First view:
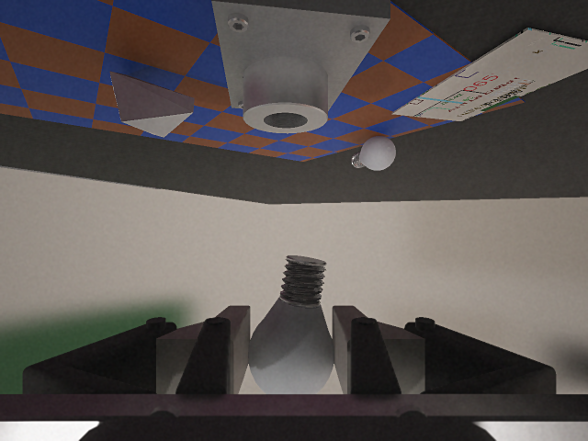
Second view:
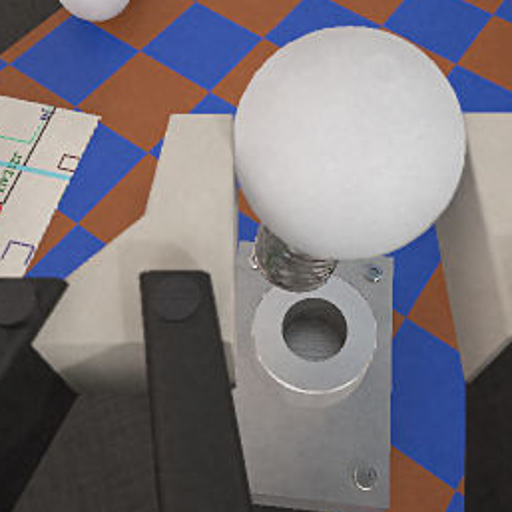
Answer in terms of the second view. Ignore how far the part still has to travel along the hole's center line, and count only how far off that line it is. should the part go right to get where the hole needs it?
yes
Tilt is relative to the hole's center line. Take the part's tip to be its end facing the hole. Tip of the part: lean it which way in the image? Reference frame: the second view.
Right
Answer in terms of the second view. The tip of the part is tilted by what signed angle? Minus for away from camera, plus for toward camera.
+2°
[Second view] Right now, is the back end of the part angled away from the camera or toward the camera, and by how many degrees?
Away from the camera, 2 degrees
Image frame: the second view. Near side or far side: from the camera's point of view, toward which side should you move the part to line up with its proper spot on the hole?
Far side
